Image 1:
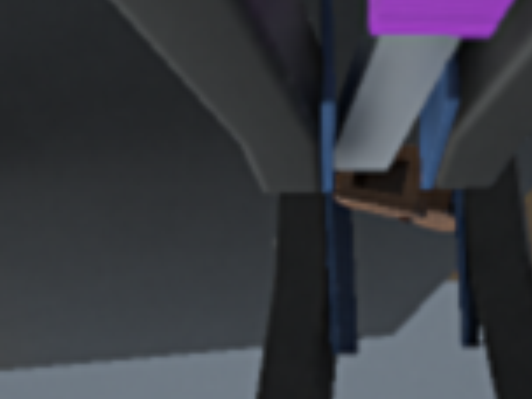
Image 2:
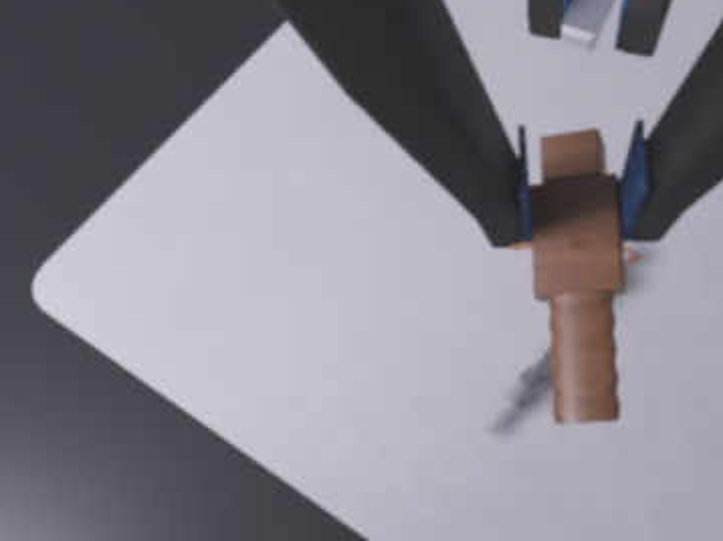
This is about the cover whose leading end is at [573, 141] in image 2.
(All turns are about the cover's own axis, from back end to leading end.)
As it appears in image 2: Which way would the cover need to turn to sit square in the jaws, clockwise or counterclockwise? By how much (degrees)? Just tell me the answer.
Clockwise, 14°
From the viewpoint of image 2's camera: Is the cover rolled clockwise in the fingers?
No
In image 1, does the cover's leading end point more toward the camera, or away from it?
Toward
